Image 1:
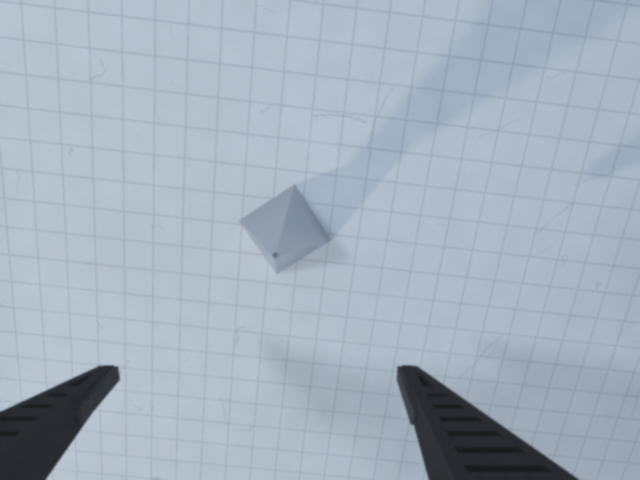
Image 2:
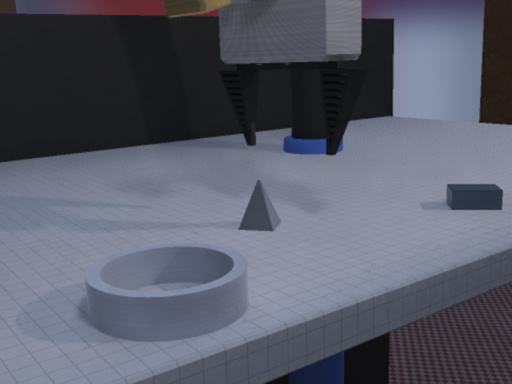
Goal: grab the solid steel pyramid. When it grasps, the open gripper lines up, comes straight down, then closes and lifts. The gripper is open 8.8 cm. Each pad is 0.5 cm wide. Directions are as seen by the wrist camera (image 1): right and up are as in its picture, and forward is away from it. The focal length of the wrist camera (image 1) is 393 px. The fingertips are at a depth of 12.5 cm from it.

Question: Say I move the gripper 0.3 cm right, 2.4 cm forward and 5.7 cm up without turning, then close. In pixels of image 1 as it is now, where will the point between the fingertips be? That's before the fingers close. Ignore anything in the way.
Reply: (276, 200)

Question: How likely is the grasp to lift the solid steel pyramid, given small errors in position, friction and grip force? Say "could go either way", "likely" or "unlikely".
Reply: unlikely
